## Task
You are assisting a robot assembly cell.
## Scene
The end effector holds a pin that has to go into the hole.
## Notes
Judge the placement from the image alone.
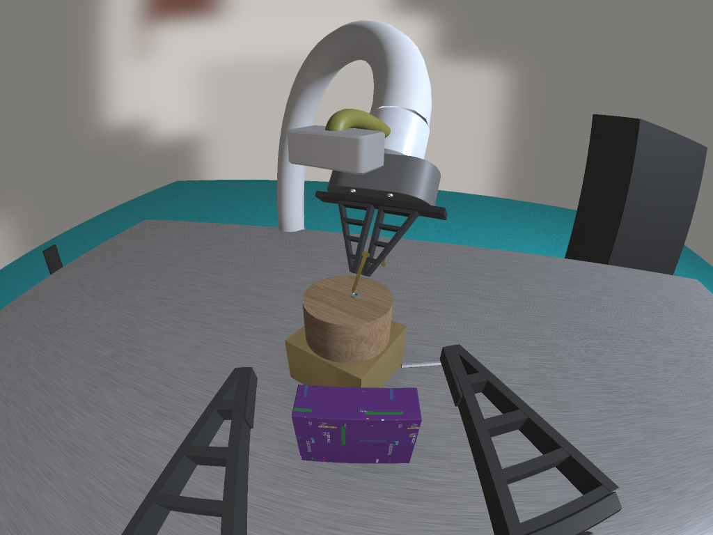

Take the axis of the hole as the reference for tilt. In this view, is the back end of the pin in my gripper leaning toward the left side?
No
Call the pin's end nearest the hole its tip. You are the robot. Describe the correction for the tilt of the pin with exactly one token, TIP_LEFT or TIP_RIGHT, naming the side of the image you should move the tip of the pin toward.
TIP_RIGHT
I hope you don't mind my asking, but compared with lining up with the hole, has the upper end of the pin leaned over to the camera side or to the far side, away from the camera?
Camera side
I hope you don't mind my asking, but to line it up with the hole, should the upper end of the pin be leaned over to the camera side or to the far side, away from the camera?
Far side
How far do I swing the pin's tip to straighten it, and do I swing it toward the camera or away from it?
8°, toward the camera
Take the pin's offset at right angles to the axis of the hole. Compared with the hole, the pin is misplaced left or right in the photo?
Left
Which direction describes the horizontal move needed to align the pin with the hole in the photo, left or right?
Right
